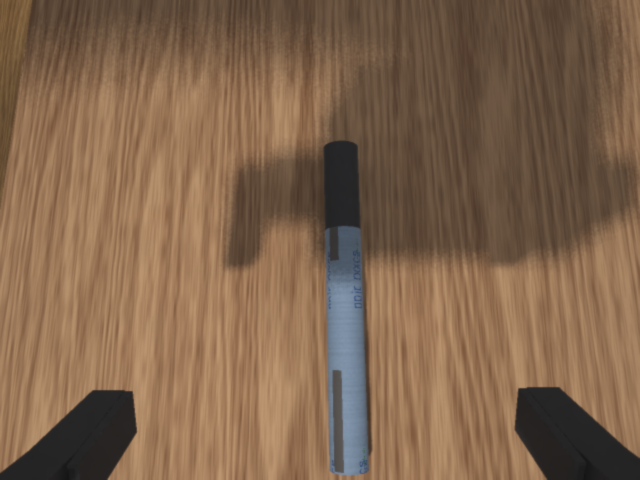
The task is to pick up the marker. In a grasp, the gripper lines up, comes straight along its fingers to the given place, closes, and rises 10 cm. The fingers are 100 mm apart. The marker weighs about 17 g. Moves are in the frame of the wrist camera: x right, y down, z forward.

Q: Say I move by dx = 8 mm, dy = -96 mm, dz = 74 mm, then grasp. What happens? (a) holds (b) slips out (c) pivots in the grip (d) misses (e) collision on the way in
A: d

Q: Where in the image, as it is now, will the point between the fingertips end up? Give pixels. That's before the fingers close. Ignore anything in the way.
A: (341, 118)

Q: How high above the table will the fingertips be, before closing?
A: 32 mm
